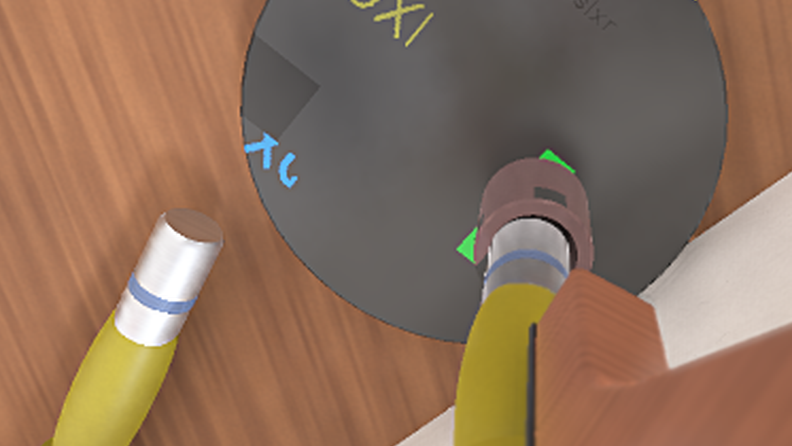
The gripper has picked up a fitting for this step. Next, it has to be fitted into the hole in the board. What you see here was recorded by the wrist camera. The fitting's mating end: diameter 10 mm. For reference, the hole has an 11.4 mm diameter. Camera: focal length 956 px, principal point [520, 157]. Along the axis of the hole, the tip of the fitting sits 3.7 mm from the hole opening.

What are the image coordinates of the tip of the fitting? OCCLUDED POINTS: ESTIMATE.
[529, 251]
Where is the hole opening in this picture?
[533, 255]
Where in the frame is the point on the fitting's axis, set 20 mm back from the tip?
[525, 331]
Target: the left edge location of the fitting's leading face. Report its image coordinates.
[494, 250]
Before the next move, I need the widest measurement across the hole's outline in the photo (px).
88
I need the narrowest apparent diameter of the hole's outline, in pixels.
80
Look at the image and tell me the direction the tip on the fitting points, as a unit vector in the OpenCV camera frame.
[0.03, -0.32, 0.95]
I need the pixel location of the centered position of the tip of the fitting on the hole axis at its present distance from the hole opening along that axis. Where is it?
[532, 268]
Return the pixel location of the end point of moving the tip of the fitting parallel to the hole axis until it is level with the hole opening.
[529, 239]
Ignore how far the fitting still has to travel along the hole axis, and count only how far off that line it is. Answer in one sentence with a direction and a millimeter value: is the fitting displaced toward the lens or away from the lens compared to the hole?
It is displaced 2.2 mm toward the lens.
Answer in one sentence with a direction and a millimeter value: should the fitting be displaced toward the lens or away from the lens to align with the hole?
It should be displaced 2.2 mm away from the lens.
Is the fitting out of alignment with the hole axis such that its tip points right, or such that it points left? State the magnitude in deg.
0°
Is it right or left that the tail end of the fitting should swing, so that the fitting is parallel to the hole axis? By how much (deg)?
0°
